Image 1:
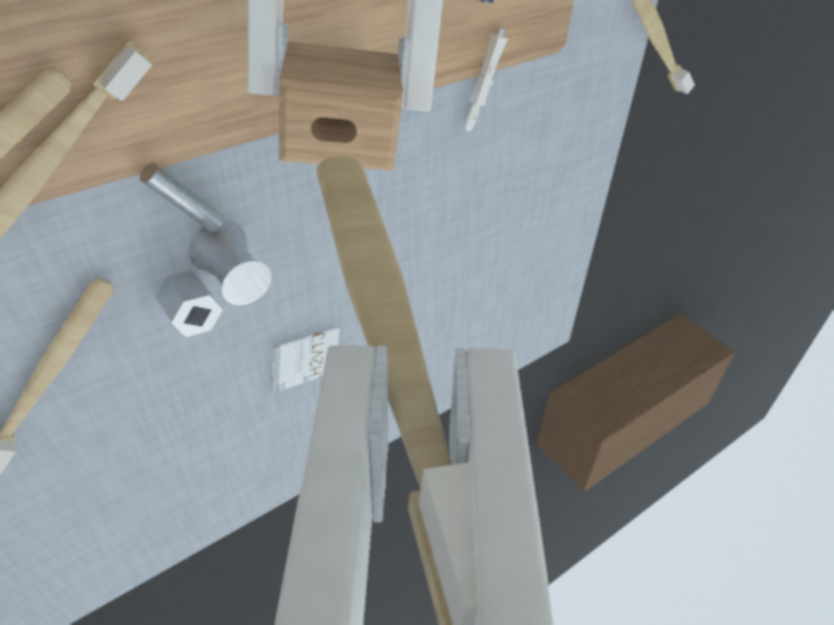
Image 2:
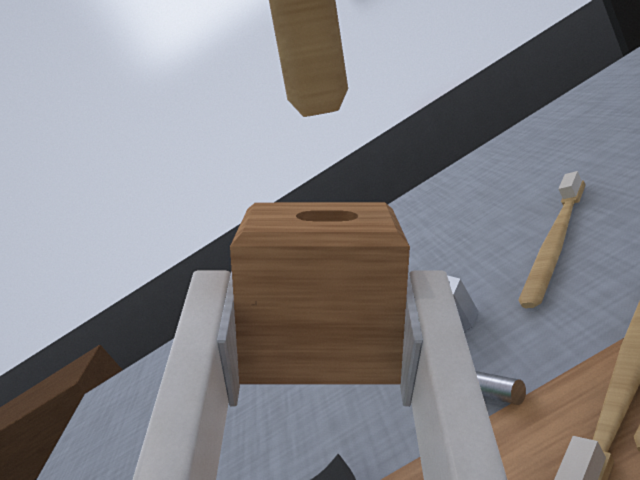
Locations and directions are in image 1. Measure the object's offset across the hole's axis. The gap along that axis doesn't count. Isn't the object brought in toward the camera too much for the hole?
Yes

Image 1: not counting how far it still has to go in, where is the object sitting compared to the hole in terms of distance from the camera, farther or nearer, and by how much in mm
nearer, 1 mm

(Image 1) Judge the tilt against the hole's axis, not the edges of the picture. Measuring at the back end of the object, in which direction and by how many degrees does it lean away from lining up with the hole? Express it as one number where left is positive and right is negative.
-10°

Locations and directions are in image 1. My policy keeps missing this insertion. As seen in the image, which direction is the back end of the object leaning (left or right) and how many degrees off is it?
Right, 10 degrees

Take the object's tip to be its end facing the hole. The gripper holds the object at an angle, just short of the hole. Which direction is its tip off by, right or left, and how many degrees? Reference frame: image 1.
Left, 10 degrees

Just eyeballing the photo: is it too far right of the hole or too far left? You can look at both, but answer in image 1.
It's too far right.

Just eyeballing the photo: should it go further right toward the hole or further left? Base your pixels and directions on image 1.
It should go further left.

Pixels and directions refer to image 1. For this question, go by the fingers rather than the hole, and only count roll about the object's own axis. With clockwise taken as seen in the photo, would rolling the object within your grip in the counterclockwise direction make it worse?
No

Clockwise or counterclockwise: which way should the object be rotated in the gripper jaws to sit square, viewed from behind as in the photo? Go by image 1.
Counterclockwise

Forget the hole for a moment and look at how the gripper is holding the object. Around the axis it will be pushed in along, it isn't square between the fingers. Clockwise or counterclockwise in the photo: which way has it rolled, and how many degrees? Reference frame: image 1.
clockwise, 4 degrees

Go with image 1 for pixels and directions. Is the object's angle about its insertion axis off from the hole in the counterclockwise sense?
Yes.

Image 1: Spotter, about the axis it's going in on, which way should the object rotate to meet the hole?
Clockwise

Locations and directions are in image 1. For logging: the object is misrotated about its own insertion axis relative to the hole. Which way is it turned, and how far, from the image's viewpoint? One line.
counterclockwise 4 degrees
